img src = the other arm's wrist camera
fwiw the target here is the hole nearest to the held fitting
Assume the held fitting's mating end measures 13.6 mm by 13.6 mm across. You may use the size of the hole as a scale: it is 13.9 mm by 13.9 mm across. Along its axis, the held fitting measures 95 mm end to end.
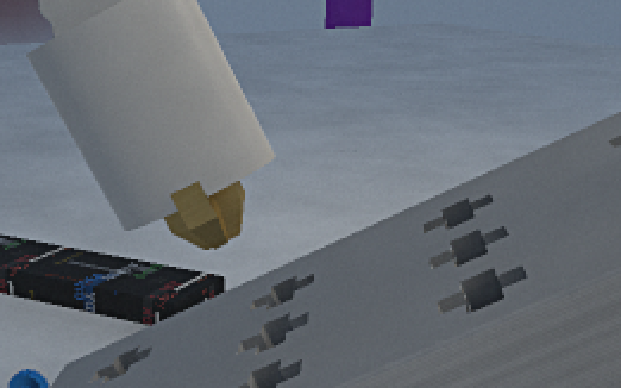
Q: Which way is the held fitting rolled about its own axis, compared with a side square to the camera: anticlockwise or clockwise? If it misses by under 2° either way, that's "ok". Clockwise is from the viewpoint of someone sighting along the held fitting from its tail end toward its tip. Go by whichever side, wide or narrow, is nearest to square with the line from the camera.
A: Clockwise
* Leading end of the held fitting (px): (223, 240)
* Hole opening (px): (273, 333)
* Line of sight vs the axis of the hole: 73°
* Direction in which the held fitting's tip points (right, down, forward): [0.45, 0.85, 0.27]
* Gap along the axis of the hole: 19 mm
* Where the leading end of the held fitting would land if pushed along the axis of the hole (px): (273, 332)
